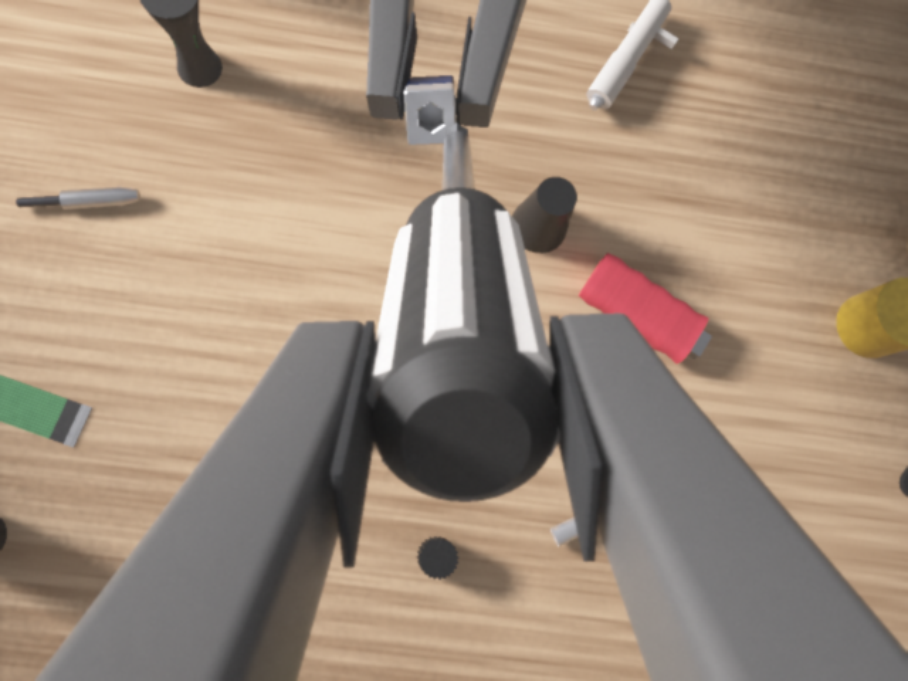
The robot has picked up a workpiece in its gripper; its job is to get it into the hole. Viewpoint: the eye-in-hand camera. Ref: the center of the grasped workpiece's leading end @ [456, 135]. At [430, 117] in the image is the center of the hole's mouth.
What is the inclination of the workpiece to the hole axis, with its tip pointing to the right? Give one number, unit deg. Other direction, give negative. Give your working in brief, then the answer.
Tip at [456, 135]
50 mm back along its center line: [458, 190]
If it were straight, that would be at [458, 190]
The difference has a component of 0.0 px to the left
At about 5.05 px/mm, that's 0.0 / 5.05 = 0.0 mm
Its rear end leans asin(0.0 / 50) = 0° that way
Final answer: 0
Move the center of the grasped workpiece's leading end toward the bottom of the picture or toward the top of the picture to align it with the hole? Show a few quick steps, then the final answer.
Tip at [456, 135], hole at [430, 117]
Gap along the axis ≈ 2.2 mm
Pushed straight in, it lands at [456, 133]
Its miss has a component of 16.0 px toward the bottom of the picture
Scale that way ≈ 3.96 px/mm
Offset = 16.0 / 3.96 = 4.0 mm
Final answer: Up
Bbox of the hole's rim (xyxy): [417, 103, 443, 131]
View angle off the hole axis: 11 degrees
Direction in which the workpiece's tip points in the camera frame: [0.00, -0.45, 0.89]
